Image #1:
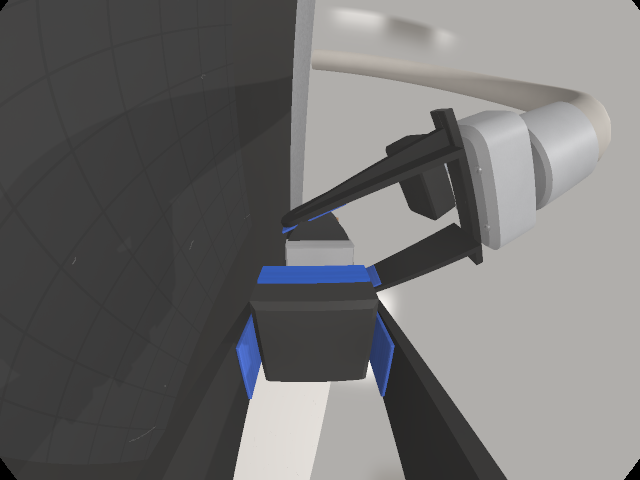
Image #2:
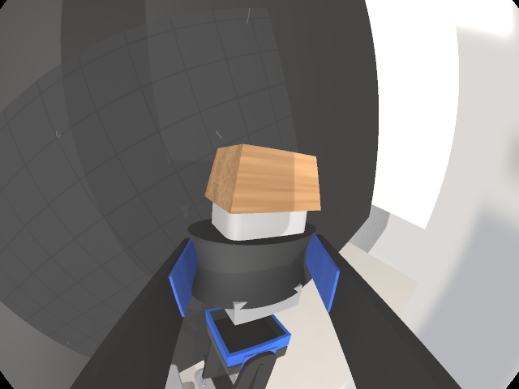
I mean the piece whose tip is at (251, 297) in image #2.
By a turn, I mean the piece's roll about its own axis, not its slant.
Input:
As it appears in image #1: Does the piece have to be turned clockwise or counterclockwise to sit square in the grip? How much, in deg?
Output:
Counterclockwise, 27°
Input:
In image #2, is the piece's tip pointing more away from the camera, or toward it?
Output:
Away
